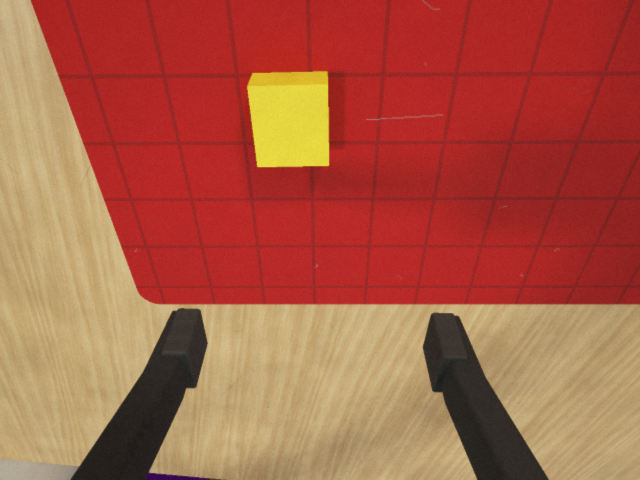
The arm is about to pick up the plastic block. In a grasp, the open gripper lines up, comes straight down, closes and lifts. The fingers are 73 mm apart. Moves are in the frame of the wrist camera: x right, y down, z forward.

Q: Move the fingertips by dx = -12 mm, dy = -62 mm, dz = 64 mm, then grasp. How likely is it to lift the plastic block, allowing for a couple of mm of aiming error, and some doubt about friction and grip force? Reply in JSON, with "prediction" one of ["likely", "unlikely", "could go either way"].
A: {"prediction": "could go either way"}
